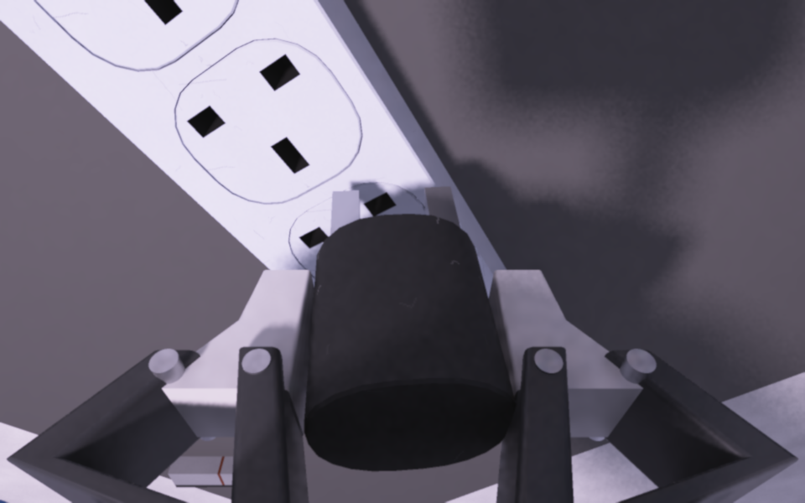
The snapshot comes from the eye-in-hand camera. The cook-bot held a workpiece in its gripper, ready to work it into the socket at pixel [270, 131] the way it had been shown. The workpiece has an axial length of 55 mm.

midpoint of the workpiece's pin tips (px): (392, 223)
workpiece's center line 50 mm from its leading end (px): (408, 406)
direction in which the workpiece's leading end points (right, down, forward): [-0.08, -0.71, 0.70]
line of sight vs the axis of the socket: 29°
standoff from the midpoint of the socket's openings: 7 mm
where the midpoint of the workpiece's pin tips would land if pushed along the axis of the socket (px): (391, 206)

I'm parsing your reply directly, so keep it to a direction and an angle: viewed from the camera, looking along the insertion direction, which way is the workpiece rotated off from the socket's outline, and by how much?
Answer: clockwise 30°

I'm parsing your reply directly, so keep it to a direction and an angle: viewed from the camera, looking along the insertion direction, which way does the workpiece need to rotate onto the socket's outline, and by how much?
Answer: counterclockwise 30°

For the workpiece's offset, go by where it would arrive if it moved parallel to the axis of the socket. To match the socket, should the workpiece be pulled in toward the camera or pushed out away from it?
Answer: Pulled in

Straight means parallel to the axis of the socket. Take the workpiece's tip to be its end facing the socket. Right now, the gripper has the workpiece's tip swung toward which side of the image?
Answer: Left

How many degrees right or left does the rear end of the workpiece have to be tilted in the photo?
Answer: 4° left.

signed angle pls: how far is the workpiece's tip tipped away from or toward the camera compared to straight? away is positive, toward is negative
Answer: -4°
